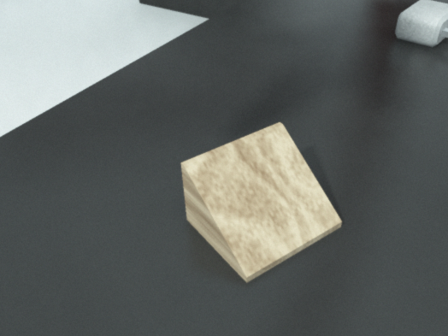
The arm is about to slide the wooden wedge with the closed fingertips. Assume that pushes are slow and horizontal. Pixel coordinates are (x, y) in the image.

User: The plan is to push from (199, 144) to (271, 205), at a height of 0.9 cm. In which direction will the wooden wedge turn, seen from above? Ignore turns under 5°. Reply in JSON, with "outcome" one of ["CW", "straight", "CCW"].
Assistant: {"outcome": "CW"}
